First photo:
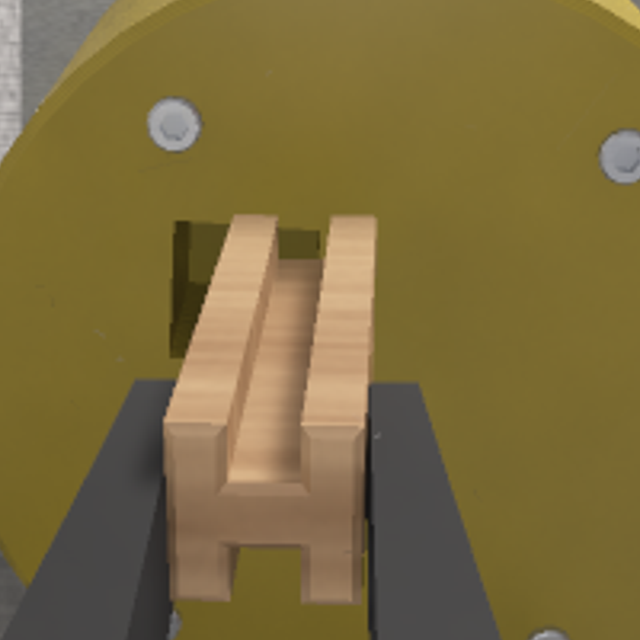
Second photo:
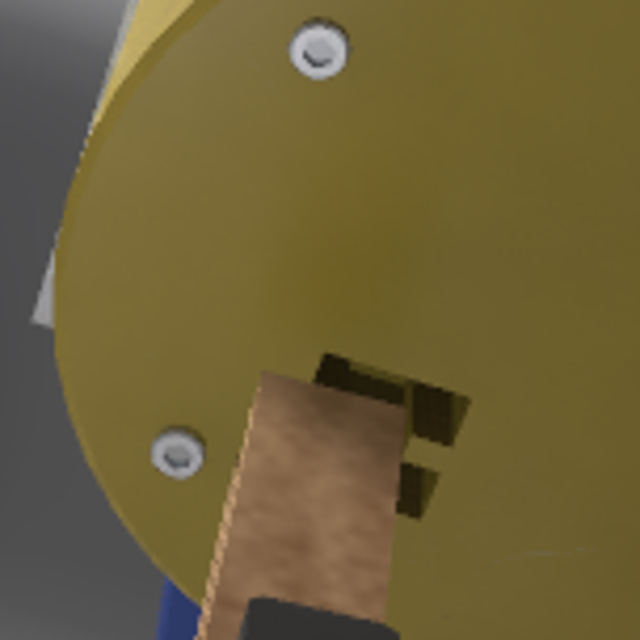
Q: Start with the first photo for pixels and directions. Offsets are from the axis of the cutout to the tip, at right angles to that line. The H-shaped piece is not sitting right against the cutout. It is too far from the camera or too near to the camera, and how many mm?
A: Too near to the camera, by 6 mm.
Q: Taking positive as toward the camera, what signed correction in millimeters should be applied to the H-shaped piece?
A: -6 mm
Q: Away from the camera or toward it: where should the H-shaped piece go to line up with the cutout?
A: Away from it
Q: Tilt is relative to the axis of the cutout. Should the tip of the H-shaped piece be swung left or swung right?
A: It should be swung left.
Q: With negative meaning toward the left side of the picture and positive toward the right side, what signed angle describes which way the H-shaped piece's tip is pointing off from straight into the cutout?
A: +2°
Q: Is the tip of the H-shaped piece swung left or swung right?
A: It's swung right.
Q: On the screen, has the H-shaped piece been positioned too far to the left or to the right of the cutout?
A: It has been positioned too far to the right.
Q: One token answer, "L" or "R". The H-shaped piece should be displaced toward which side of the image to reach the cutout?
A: L
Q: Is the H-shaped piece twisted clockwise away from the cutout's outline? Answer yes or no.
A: No
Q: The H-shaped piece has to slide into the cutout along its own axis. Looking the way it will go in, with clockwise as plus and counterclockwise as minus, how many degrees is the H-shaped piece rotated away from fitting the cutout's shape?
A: -4°
